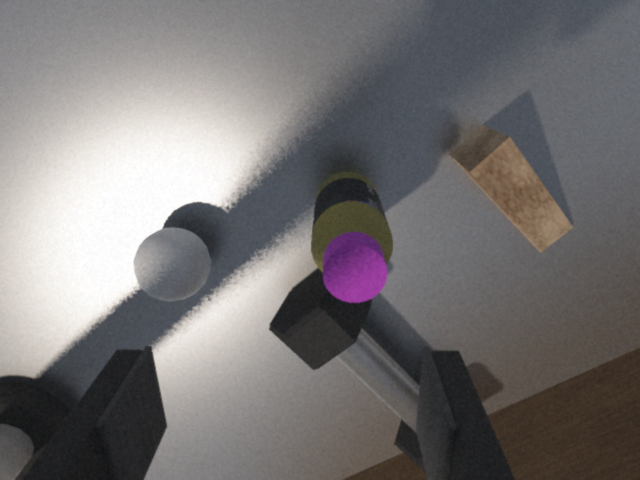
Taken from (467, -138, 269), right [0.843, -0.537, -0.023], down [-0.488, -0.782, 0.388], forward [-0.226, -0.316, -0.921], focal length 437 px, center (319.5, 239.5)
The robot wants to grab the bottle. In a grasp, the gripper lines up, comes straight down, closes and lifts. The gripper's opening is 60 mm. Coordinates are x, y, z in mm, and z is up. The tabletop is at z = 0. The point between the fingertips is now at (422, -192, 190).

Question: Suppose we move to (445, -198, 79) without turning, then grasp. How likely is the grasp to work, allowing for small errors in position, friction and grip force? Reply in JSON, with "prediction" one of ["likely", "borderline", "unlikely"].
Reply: {"prediction": "unlikely"}

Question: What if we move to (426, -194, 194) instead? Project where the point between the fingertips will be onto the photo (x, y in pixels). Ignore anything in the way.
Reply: (306, 399)

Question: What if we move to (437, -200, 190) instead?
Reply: (361, 384)

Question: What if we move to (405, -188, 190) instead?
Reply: (221, 404)

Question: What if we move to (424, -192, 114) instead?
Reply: (309, 249)

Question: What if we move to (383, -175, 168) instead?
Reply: (148, 347)

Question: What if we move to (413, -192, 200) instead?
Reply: (252, 438)

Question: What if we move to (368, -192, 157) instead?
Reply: (161, 386)

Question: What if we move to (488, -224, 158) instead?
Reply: (551, 291)
